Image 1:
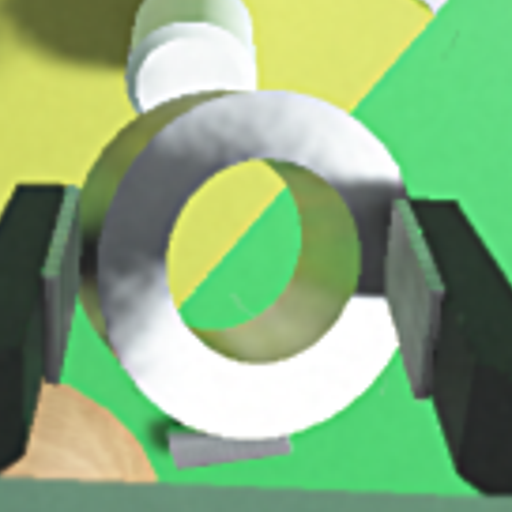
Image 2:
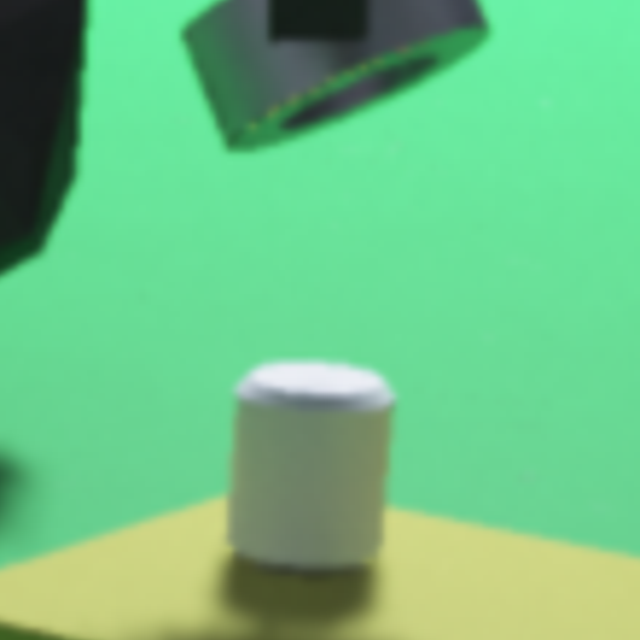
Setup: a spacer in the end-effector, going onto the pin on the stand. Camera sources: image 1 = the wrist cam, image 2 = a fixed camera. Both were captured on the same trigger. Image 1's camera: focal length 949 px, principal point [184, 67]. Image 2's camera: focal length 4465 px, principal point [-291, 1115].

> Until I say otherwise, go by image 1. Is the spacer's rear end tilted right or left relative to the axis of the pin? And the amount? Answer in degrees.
Right, 18°

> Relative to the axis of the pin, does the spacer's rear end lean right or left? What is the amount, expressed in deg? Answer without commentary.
Right, 18°

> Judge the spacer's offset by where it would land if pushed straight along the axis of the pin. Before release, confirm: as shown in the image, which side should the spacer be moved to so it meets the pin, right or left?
Left

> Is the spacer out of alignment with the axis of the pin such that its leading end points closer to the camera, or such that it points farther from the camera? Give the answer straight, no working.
Farther

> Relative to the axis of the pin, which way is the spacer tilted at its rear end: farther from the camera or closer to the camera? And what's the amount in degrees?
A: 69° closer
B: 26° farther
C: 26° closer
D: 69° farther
C

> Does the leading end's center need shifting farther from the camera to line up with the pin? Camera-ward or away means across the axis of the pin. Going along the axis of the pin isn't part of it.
No

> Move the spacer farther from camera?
No
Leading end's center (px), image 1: [218, 239]
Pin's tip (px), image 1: [190, 87]
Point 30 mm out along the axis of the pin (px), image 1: [185, 191]
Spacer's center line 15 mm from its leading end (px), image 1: [262, 260]
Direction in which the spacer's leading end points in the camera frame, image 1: [-0.29, 0.02, 0.96]
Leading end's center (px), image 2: [359, 92]
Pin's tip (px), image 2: [316, 378]
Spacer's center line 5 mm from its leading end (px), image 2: [344, 56]
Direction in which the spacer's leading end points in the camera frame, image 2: [0.38, 0.93, 0.01]
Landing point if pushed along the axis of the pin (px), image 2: [336, 372]
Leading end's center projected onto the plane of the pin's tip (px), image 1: [217, 104]
